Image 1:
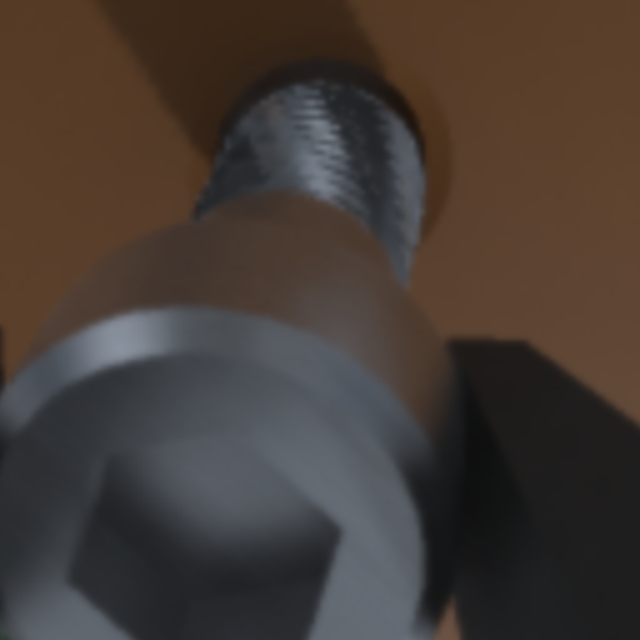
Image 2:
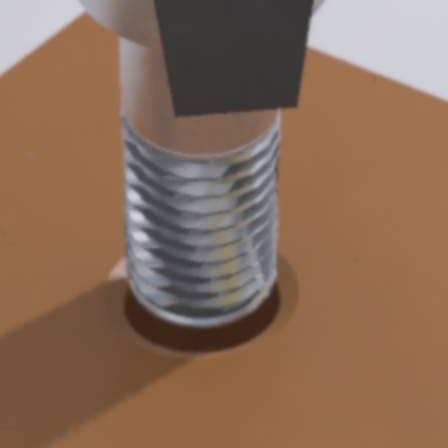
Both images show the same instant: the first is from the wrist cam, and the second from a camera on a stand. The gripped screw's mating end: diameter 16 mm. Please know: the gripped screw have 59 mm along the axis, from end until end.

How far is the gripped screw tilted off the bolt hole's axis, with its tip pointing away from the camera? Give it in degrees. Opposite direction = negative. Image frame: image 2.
+9

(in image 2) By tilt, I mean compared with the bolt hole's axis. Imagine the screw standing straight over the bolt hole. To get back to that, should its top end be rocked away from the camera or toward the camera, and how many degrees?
Away from the camera, 9 degrees.

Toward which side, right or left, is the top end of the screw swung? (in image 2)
right

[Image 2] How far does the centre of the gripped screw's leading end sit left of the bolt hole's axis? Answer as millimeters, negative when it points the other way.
0.0
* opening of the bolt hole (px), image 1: [320, 168]
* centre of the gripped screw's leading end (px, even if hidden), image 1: [322, 178]
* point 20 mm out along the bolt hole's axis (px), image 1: [339, 253]
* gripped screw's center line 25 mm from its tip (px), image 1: [284, 298]
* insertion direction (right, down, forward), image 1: [-0.01, -0.43, 0.90]
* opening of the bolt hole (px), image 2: [201, 292]
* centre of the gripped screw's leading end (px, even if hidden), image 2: [200, 273]
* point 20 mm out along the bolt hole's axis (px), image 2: [193, 144]
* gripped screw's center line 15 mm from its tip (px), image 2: [200, 178]
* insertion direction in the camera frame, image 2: [-0.04, 0.76, 0.65]
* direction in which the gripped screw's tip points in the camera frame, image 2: [-0.09, 0.65, 0.76]
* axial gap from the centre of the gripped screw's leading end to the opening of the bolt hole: 2.7 mm
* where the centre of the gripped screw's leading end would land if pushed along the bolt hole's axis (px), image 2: [201, 292]
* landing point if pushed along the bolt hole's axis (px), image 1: [320, 168]
